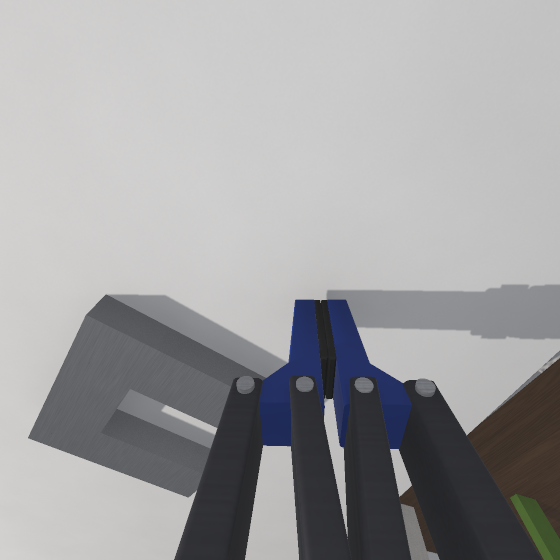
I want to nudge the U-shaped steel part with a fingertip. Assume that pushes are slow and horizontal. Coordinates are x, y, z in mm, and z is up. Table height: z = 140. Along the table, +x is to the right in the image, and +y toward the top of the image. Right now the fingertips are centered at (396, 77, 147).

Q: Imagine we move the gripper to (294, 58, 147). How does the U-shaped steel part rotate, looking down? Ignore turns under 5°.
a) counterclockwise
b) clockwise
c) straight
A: a

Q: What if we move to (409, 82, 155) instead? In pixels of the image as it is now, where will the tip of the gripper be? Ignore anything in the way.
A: (358, 320)

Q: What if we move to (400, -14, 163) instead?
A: (318, 484)

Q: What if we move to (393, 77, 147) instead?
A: (310, 318)

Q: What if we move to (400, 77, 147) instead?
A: (328, 318)
